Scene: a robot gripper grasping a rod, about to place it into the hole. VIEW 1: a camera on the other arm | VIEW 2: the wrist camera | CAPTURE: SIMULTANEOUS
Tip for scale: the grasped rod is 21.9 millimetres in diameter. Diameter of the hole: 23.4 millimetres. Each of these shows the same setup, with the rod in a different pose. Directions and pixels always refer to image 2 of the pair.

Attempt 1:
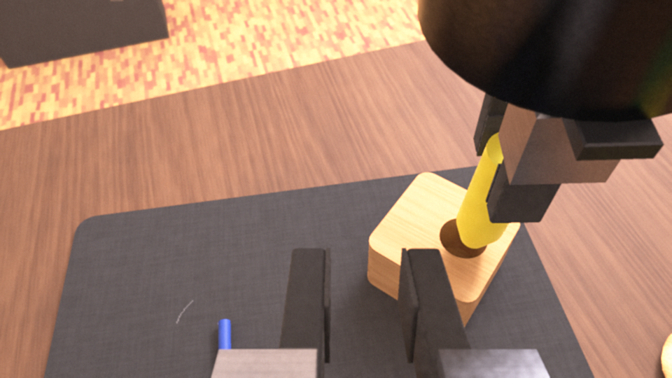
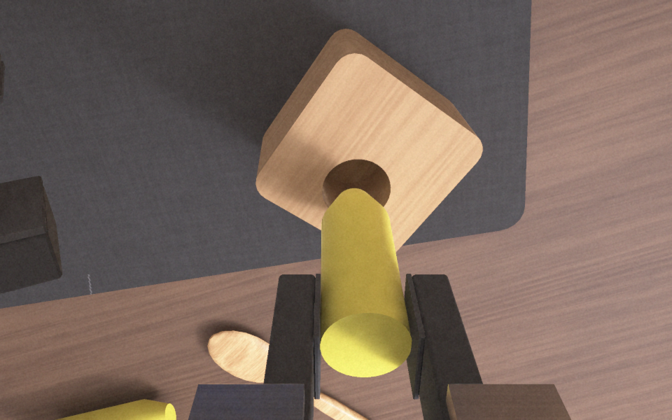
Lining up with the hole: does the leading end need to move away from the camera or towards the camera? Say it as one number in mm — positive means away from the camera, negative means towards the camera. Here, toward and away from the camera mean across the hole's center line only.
-3.8
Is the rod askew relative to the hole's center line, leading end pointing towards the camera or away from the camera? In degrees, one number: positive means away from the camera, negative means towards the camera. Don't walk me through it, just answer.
-3
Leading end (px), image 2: [353, 203]
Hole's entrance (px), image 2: [356, 190]
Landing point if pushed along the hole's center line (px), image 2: [353, 201]
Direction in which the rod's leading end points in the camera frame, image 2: [-0.01, -0.54, 0.84]

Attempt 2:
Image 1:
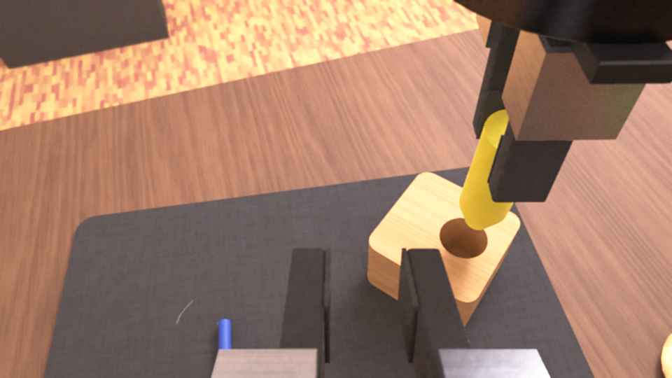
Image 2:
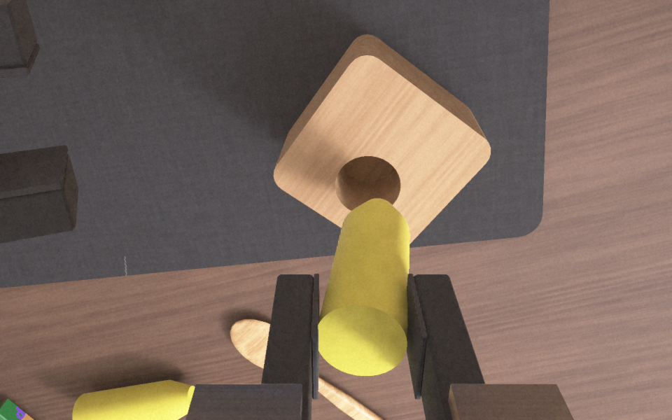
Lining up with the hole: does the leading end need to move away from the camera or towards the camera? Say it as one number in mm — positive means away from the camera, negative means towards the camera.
-5.4
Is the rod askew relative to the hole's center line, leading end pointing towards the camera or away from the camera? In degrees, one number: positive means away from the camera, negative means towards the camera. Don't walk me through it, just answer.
0
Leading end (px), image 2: [377, 214]
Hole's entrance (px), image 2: [367, 186]
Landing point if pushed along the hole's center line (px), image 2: [377, 199]
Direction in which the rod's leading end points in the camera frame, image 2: [0.14, -0.47, 0.87]

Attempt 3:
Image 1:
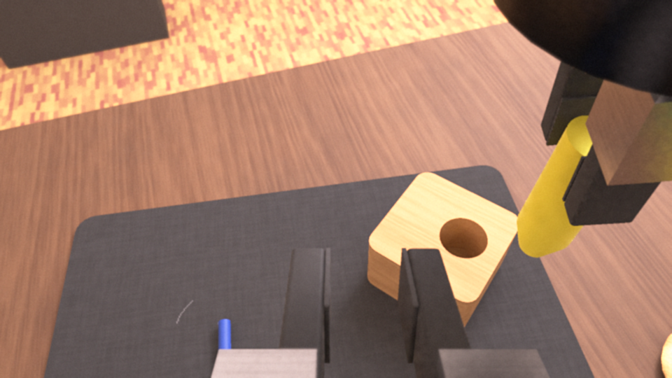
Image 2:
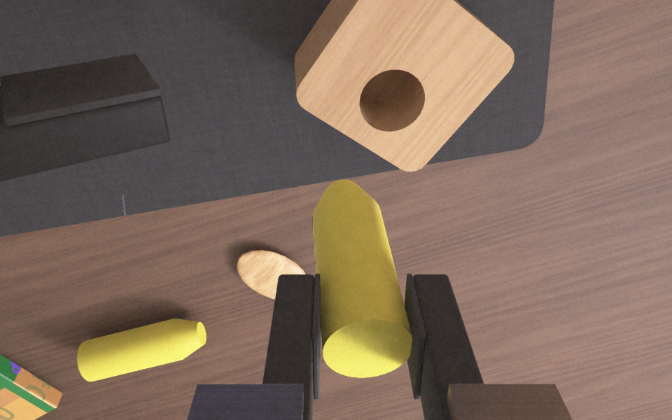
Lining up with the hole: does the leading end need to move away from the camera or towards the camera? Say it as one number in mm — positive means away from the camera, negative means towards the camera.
-15.4
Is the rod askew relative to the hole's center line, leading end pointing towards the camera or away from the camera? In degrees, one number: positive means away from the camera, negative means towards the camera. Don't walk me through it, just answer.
-3
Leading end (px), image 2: [342, 194]
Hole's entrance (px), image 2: [392, 101]
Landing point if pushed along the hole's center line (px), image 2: [336, 157]
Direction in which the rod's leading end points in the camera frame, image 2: [-0.08, -0.61, 0.79]

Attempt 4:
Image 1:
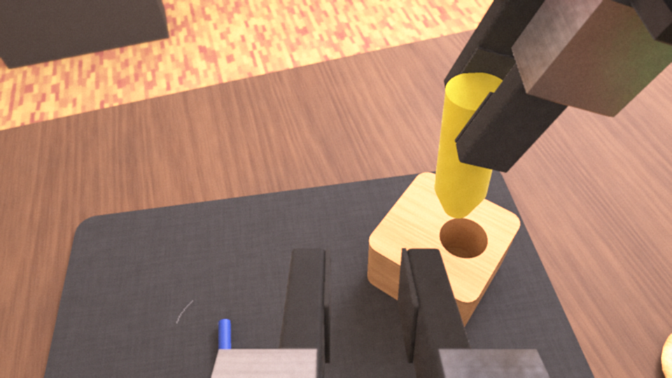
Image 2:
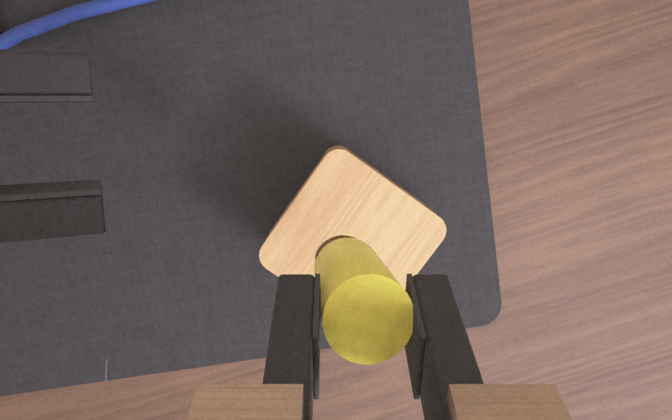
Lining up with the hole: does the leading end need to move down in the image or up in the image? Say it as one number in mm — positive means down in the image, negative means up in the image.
7.5
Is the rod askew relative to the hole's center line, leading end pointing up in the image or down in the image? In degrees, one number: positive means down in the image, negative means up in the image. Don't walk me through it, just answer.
3
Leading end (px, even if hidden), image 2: [343, 261]
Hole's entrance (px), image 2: [342, 263]
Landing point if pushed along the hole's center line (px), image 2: [342, 245]
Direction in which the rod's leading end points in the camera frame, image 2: [-0.07, -0.12, 0.99]

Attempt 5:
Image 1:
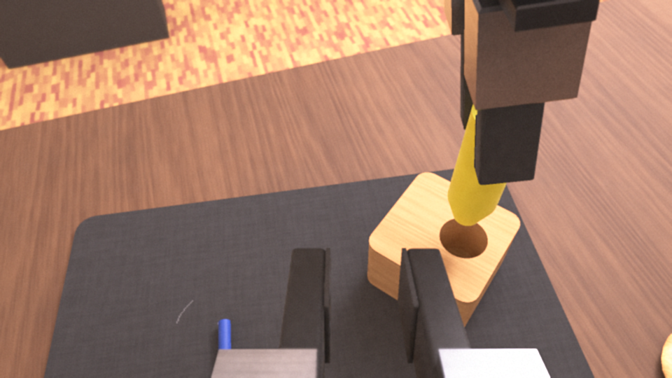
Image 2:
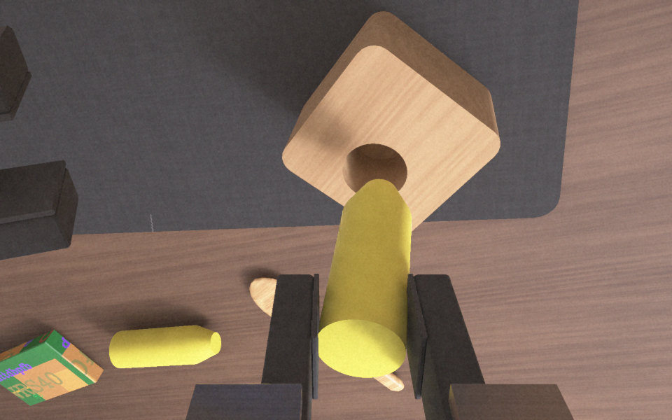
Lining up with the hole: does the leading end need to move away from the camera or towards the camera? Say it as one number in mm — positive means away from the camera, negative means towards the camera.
1.3
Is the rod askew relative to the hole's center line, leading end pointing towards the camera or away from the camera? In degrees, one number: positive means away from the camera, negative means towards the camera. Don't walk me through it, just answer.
-1
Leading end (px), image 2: [379, 193]
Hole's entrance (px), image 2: [374, 172]
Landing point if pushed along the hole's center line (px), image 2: [383, 170]
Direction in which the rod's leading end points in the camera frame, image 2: [0.14, -0.61, 0.78]

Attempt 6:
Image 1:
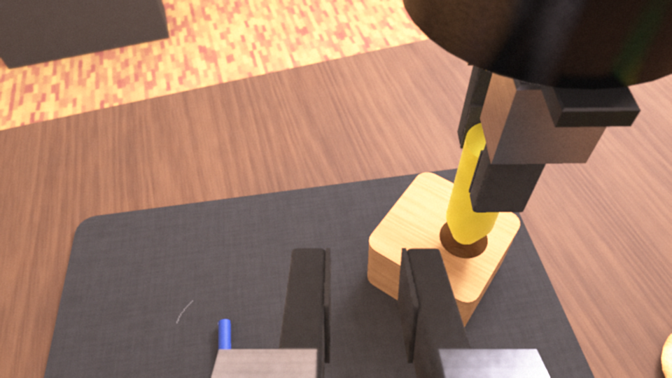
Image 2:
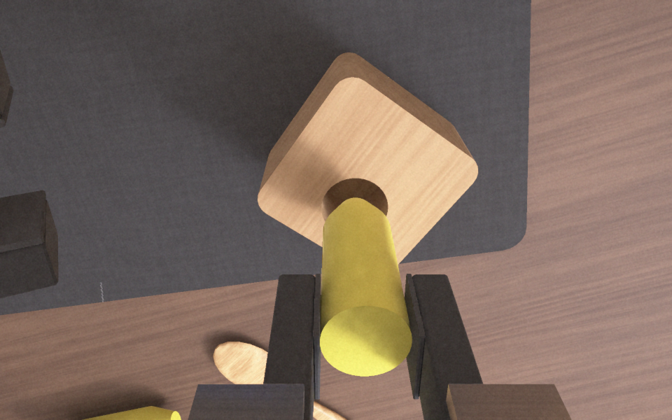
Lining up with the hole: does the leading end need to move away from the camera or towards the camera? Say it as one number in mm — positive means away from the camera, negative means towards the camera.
0.0
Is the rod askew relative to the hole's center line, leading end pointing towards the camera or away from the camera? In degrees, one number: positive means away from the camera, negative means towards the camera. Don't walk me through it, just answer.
0
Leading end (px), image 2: [355, 213]
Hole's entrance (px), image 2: [354, 208]
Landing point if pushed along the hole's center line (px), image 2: [354, 208]
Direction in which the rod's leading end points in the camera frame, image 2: [0.00, -0.47, 0.88]
